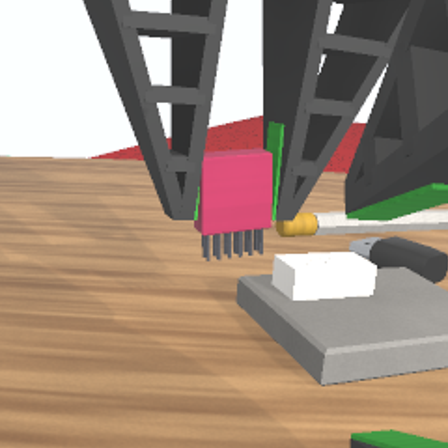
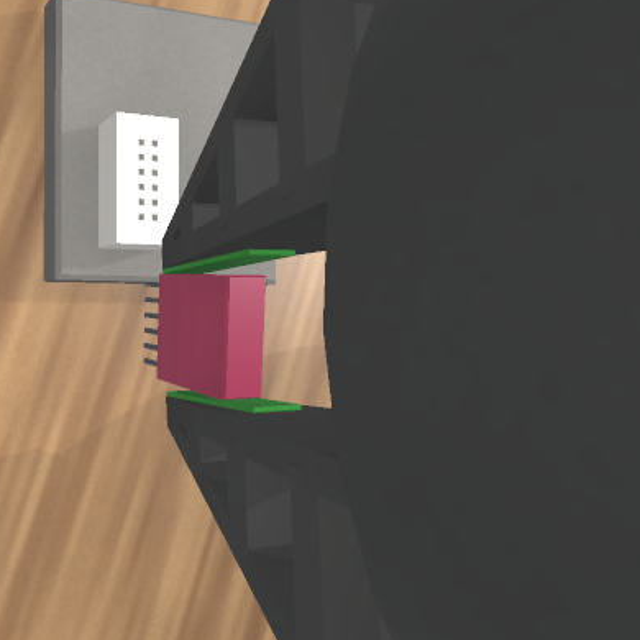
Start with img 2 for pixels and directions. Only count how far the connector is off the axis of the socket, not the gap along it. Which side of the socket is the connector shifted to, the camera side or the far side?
The camera side, 5.9 mm.
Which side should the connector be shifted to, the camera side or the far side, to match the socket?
The far side, 5.9 mm.
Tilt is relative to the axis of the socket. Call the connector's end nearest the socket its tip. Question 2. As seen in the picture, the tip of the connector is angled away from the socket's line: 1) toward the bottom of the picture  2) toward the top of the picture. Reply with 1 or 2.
2
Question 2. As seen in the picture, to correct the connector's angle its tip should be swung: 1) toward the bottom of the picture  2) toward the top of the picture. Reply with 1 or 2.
1
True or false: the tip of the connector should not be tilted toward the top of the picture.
True
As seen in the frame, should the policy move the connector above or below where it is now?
Above
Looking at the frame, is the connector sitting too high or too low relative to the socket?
Too low
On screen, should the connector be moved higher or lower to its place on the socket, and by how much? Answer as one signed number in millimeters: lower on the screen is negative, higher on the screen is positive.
+23.5 mm
